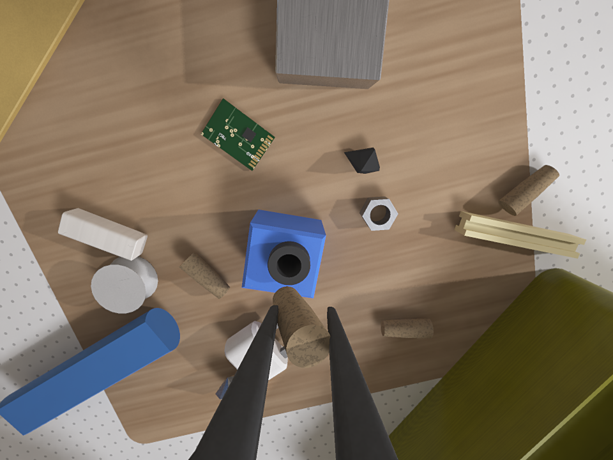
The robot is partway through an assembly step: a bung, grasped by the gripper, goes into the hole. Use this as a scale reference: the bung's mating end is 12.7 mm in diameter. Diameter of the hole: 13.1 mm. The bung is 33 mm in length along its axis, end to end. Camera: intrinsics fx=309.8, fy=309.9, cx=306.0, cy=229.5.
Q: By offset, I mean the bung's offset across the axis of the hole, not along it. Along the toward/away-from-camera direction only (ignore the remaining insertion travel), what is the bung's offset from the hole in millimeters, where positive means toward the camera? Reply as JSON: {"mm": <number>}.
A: {"mm": 3.8}
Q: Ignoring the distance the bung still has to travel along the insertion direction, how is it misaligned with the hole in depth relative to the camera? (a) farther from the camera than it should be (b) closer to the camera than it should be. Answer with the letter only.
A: b
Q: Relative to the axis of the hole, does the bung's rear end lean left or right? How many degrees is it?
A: Right, 14°
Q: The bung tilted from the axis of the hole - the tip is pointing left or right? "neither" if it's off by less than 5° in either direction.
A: Left
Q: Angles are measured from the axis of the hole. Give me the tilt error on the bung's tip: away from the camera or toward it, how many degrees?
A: Away from the camera, 5°
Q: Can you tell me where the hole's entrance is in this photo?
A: (289, 265)
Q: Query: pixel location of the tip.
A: (285, 299)
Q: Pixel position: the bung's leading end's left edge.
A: (272, 299)
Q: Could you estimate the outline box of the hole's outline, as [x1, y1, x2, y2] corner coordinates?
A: [276, 254, 301, 277]
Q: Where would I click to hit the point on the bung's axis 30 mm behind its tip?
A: (306, 341)
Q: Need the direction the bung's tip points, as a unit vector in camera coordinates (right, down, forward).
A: [-0.27, -0.20, 0.94]
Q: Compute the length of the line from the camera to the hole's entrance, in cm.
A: 16.3 cm
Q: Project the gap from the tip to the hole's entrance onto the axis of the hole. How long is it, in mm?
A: 43.3 mm
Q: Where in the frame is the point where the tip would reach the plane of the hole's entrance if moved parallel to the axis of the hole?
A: (289, 259)
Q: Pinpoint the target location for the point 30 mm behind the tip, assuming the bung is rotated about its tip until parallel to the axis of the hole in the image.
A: (282, 348)
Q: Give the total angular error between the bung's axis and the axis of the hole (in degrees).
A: 14°
